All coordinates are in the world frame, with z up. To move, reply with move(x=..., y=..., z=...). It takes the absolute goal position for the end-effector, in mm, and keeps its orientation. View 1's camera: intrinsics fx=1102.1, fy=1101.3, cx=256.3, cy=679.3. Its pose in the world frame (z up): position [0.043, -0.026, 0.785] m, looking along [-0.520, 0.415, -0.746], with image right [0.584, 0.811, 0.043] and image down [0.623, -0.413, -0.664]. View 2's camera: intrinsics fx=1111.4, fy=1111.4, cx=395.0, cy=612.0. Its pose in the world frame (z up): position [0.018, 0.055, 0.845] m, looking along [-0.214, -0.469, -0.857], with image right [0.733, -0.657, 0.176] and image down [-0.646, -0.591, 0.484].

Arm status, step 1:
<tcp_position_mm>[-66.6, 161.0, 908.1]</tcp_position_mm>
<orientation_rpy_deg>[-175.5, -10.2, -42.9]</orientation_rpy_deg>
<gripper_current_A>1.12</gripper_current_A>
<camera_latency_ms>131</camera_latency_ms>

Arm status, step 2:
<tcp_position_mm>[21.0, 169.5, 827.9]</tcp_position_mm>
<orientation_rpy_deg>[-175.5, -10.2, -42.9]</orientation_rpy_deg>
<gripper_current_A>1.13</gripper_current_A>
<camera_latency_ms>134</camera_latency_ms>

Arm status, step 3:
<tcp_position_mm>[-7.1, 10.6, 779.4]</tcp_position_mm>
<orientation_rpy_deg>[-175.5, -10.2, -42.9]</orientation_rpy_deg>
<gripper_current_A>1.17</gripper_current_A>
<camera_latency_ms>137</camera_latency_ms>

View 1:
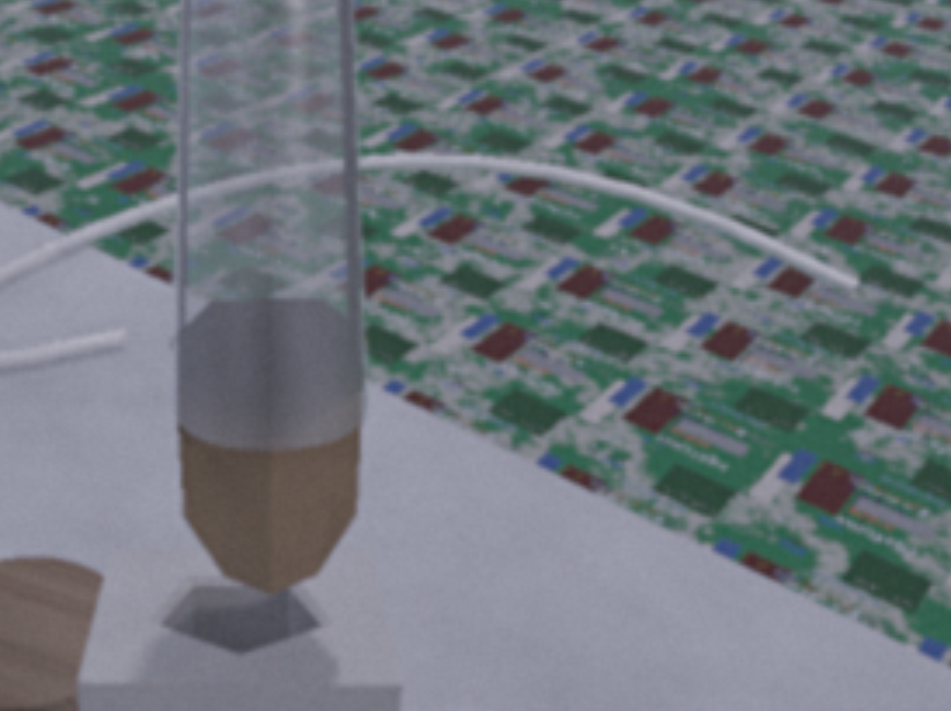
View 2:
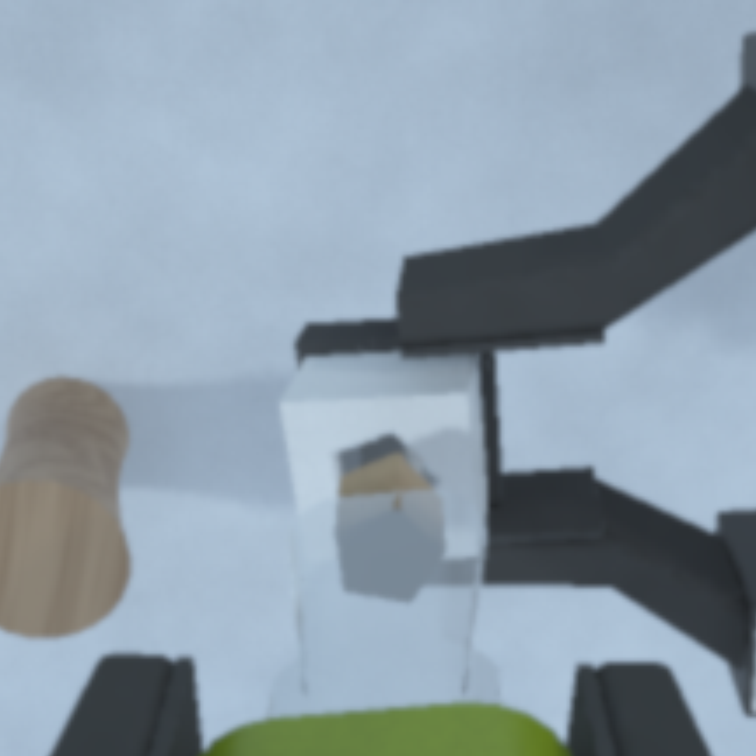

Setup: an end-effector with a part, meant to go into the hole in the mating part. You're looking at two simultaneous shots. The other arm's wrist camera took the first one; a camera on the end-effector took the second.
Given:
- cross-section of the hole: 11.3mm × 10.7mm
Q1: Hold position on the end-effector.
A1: move(x=-7.1, y=10.6, z=779.4)
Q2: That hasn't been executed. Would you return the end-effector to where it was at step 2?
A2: move(x=21.0, y=169.5, z=827.9)
